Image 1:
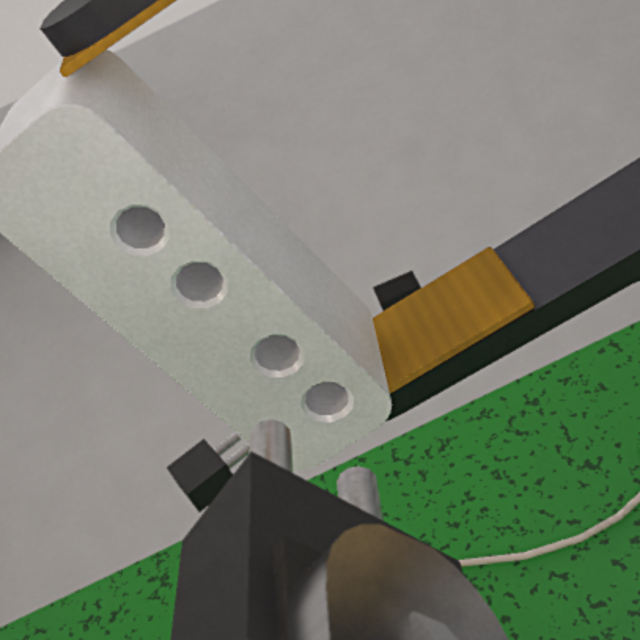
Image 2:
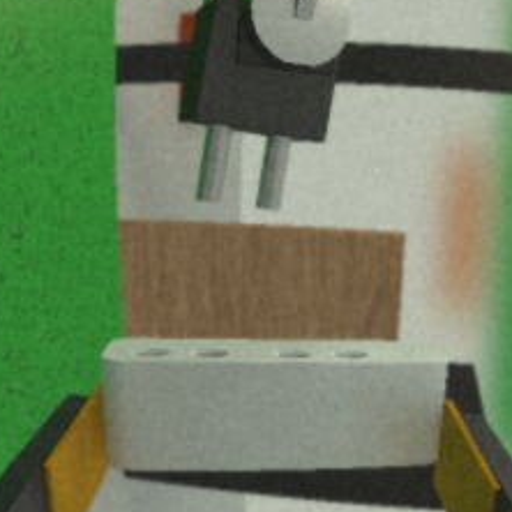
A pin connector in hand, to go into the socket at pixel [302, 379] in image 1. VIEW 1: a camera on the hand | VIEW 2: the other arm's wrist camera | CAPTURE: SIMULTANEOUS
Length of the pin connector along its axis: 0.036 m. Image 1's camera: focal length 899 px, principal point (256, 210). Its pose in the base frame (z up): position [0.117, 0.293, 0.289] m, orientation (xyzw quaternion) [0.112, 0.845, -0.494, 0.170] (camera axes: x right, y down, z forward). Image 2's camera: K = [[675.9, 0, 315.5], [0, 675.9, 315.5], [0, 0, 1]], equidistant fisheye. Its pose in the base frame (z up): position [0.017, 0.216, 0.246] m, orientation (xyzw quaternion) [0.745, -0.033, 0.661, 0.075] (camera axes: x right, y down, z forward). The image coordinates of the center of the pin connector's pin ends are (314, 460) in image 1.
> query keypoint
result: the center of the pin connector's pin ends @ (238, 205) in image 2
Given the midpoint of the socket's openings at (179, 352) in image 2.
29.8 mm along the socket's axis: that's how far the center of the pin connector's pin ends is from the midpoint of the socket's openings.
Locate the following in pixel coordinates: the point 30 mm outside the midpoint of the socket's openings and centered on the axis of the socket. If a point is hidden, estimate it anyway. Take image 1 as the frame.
(319, 539)
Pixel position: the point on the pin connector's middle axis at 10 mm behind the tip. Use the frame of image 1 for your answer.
(319, 520)
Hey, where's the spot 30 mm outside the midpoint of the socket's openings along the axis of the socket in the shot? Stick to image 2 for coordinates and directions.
(182, 202)
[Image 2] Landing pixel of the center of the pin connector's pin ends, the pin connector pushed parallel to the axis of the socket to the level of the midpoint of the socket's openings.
(233, 361)
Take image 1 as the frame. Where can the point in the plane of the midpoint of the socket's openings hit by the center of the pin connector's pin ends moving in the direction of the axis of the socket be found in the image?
(298, 309)
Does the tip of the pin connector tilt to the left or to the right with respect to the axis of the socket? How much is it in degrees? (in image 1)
1° right
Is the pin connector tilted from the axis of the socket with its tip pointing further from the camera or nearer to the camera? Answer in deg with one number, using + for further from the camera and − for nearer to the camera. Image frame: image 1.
7
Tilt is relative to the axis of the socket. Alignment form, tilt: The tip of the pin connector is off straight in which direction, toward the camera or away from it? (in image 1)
The tip is off straight by 7° away from the camera.
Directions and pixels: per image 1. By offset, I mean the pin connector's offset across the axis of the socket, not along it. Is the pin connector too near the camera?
Yes
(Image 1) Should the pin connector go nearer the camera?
No
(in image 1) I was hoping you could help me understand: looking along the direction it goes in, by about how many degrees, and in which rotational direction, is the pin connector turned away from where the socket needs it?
17° counterclockwise
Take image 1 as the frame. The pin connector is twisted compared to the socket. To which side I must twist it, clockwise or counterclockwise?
Clockwise
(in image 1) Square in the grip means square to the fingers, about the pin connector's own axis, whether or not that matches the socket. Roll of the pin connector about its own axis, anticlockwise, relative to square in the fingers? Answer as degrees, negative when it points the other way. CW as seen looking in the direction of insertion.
0
